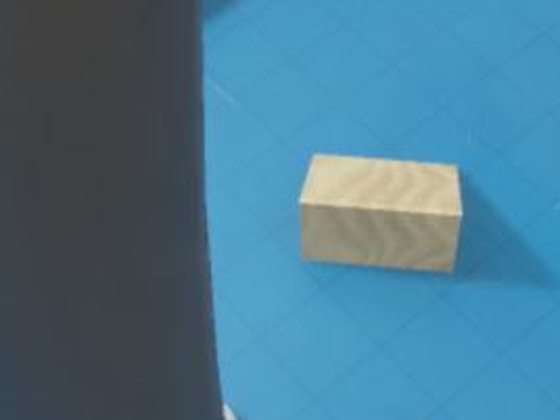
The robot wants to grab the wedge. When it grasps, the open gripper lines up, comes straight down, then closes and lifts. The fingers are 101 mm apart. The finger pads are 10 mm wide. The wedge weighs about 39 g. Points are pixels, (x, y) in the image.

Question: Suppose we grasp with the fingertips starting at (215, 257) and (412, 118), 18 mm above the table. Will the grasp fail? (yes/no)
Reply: yes
